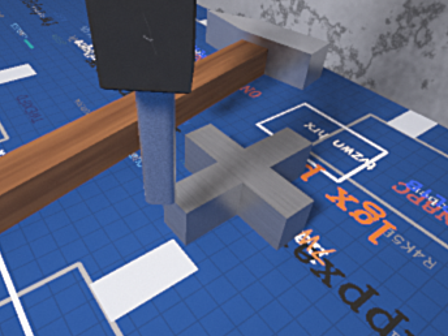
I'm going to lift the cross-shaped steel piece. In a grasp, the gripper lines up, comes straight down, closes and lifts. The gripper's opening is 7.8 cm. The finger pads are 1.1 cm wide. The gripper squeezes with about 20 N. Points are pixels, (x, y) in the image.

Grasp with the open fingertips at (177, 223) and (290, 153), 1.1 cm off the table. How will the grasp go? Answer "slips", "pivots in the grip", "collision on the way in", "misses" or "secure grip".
collision on the way in
